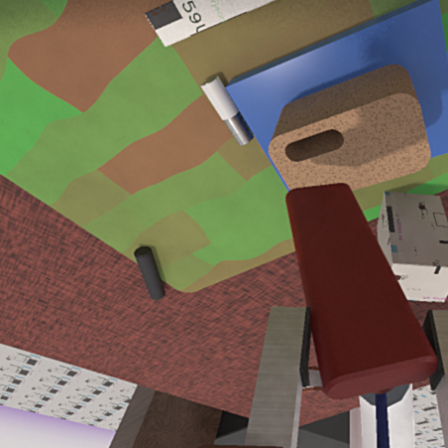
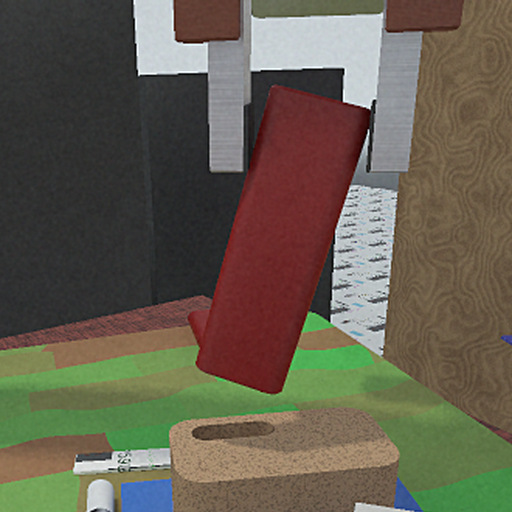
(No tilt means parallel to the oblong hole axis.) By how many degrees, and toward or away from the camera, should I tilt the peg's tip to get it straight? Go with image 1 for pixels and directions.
8 degrees, toward the camera.
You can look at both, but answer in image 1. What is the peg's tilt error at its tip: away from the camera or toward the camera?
The tip is off by 8° away from the camera.
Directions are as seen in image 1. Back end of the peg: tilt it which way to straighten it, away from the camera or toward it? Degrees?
Away from the camera, 8°
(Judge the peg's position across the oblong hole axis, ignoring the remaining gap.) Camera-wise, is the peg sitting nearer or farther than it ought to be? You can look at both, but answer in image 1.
farther
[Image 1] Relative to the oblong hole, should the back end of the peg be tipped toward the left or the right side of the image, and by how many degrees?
Toward the left side, 14 degrees
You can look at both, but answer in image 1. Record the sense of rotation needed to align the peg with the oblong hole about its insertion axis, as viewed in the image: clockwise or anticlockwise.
anticlockwise
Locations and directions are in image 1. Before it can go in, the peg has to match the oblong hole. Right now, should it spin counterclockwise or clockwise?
counterclockwise
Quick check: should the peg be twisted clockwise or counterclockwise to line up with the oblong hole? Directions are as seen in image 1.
counterclockwise
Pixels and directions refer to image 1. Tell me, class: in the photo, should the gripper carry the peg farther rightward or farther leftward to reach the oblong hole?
It should carry it farther leftward.
